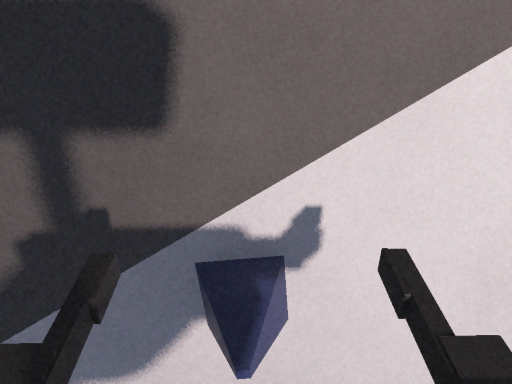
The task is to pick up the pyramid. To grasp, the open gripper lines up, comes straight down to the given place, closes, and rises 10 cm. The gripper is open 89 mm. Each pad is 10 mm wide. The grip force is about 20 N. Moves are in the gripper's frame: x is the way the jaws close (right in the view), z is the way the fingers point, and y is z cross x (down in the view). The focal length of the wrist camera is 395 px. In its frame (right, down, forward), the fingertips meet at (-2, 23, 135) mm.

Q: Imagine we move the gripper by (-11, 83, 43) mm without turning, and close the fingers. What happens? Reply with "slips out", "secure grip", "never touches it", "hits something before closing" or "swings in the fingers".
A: secure grip
